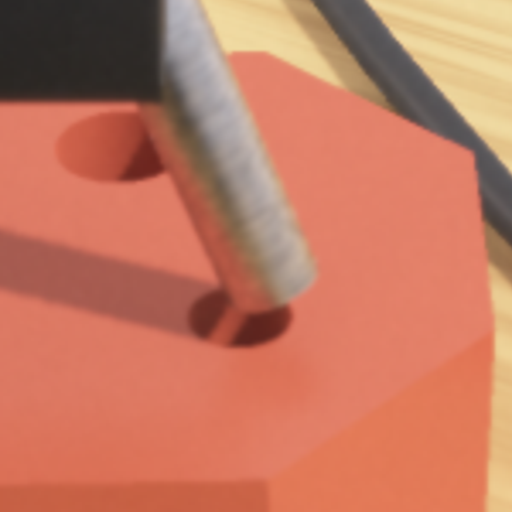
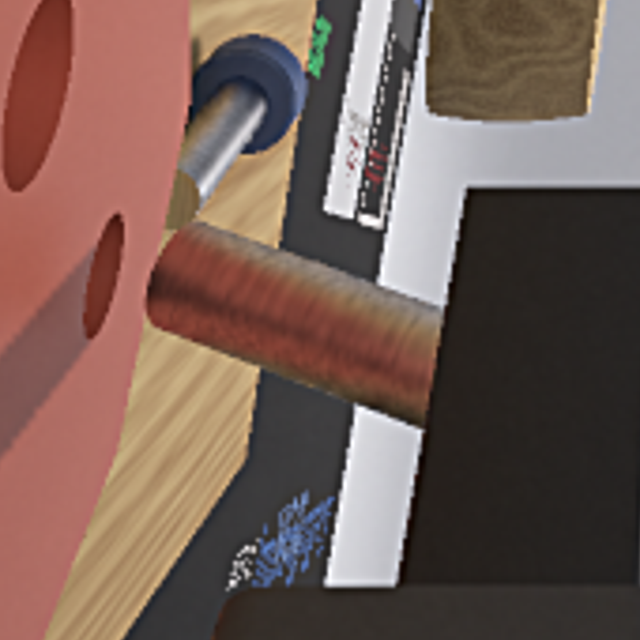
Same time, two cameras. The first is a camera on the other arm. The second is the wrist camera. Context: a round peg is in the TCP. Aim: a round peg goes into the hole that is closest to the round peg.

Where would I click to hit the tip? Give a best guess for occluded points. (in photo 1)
(273, 284)

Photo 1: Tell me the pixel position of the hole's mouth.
(239, 316)

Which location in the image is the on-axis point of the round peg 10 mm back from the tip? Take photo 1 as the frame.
(210, 144)

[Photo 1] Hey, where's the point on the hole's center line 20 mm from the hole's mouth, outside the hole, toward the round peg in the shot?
(230, 33)

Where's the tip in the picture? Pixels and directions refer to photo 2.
(180, 274)

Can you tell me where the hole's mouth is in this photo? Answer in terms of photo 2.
(104, 275)

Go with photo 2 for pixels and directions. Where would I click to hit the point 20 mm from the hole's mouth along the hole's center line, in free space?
(473, 325)

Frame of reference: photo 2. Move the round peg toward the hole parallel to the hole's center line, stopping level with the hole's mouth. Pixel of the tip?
(117, 266)

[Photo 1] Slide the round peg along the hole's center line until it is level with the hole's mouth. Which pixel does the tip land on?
(274, 330)

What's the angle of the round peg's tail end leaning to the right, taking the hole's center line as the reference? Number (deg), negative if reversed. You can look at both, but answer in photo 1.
-21

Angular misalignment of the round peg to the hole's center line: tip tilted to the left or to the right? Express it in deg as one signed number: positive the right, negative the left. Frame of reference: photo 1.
21

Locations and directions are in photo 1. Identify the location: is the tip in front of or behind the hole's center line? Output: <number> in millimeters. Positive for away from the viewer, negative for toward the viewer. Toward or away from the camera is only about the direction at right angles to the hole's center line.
-1.5

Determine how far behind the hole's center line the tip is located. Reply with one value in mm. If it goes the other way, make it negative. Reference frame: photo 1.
-1.5

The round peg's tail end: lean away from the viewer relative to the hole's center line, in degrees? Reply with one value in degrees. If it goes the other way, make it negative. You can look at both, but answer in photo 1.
8

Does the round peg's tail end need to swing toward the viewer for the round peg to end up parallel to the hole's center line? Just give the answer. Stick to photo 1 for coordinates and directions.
Yes

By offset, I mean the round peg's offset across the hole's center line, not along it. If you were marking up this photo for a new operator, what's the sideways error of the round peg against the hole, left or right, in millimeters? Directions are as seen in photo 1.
Right, 2.1 mm

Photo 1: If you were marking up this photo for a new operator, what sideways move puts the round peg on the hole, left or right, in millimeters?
Left, 2.1 mm
